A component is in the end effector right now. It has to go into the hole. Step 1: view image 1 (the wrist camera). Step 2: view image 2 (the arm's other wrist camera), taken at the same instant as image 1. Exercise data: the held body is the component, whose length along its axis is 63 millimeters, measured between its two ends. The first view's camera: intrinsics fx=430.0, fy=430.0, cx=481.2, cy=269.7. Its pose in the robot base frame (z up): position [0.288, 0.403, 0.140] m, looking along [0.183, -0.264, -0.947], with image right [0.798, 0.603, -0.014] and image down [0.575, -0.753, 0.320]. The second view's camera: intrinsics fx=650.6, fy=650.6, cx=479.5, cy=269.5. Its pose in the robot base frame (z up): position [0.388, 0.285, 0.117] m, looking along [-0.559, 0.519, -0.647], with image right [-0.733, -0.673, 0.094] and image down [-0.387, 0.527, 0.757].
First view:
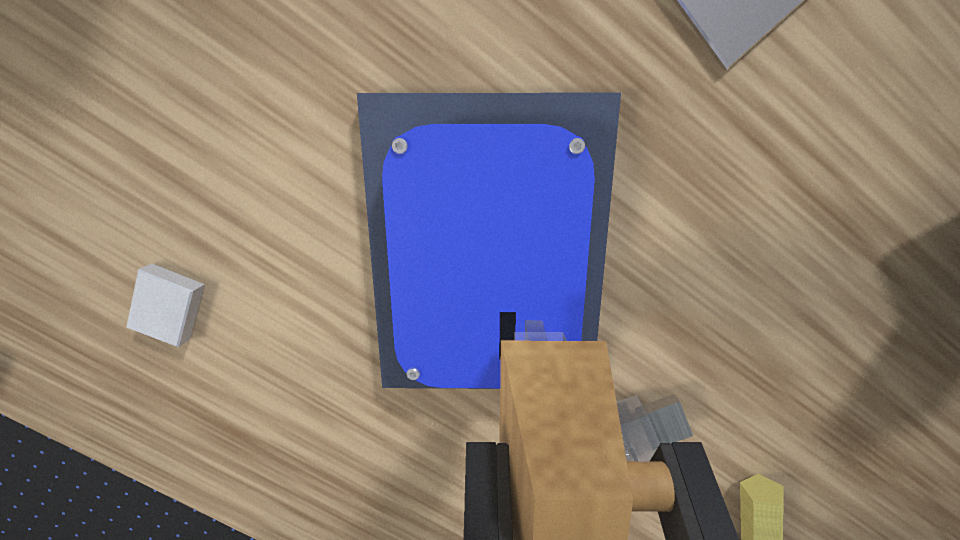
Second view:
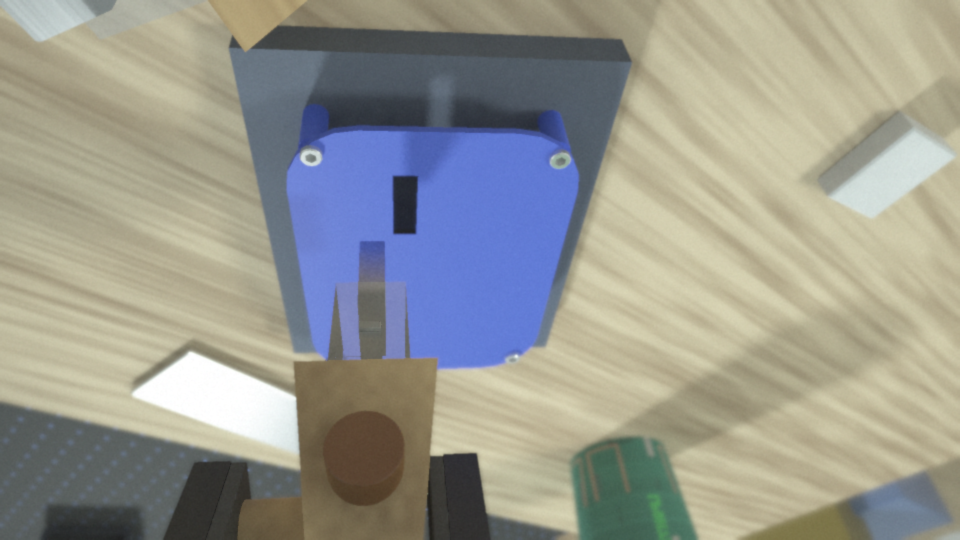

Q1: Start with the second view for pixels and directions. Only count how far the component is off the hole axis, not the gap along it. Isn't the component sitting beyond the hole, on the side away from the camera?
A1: Yes
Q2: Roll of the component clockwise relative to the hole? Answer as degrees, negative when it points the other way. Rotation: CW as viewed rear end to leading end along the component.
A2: 0
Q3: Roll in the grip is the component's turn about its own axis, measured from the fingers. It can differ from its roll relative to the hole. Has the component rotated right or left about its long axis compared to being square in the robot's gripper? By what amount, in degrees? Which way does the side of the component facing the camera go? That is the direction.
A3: 0 degrees
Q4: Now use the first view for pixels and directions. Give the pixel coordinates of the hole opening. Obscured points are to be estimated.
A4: (507, 336)
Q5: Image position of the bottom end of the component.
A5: (532, 345)
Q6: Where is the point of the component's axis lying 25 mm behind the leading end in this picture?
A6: (543, 400)
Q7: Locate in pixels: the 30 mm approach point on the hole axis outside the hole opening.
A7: (512, 393)
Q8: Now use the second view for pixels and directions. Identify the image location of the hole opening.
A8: (405, 206)
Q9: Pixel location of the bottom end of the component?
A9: (373, 268)
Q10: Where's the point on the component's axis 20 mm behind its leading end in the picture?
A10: (372, 355)
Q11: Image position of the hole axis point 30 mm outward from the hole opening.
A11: (408, 326)
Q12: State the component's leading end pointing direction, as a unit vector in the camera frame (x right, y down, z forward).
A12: [-0.09, -0.76, 0.65]
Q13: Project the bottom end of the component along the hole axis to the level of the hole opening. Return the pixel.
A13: (374, 220)
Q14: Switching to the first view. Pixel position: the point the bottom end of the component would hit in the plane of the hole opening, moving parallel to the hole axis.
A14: (528, 324)
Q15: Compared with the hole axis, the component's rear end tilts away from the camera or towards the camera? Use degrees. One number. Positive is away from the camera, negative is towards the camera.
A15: 0
